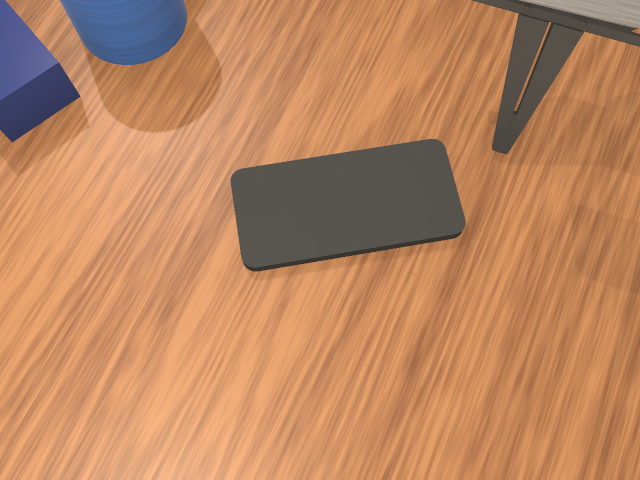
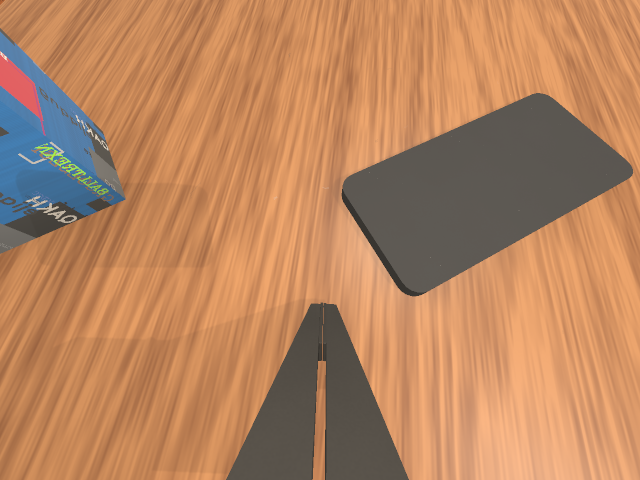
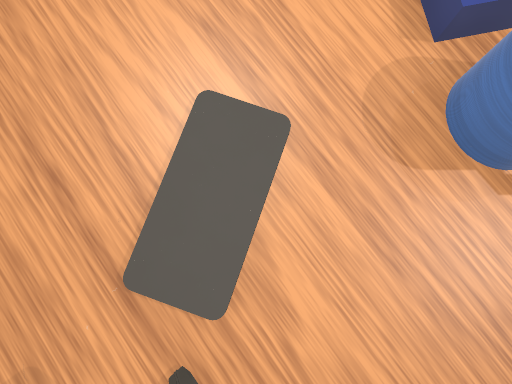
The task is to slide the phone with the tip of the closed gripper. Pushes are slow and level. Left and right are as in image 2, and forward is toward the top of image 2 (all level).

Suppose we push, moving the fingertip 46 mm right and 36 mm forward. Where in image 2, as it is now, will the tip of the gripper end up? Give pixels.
(413, 237)

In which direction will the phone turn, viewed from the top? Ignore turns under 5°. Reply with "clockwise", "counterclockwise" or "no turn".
no turn
